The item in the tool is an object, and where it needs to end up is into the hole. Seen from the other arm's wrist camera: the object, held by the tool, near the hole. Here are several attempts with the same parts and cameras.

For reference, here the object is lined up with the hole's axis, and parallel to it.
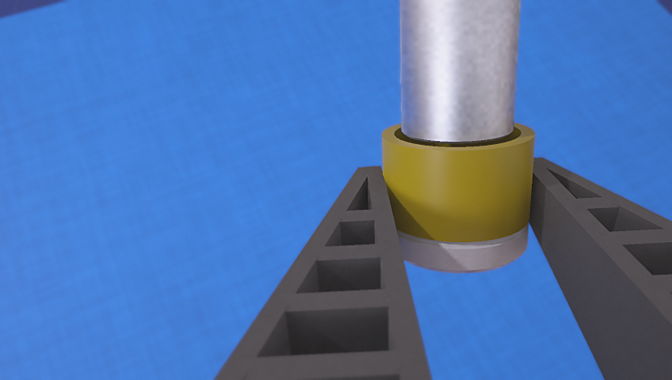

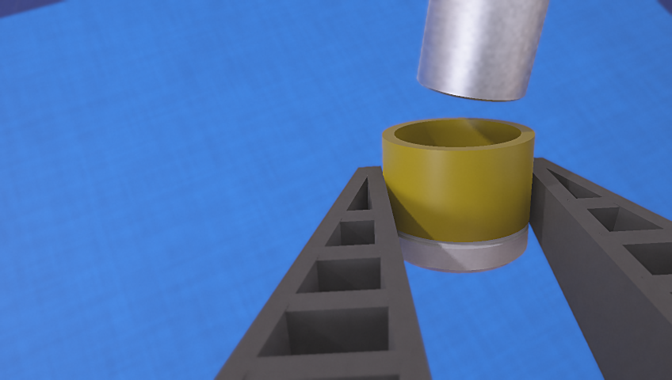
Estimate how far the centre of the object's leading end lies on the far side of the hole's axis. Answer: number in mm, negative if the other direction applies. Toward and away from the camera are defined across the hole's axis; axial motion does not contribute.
4.6

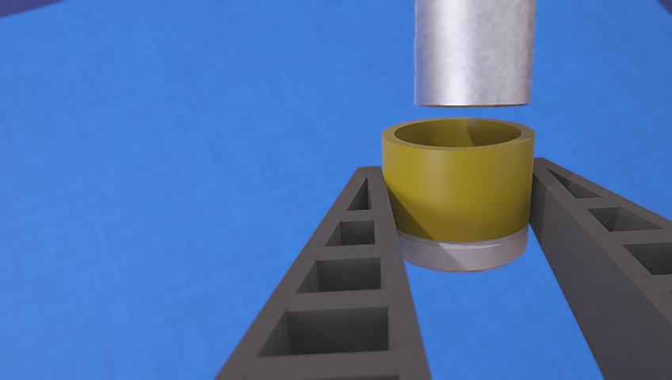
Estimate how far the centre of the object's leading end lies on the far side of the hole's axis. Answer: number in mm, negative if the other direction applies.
-1.1

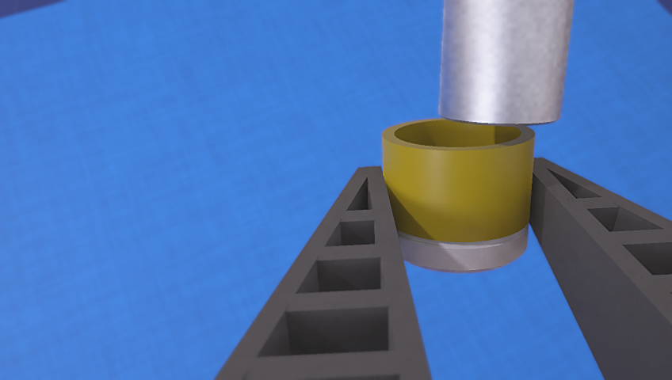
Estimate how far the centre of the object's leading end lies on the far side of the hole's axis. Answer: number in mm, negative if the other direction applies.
-4.1
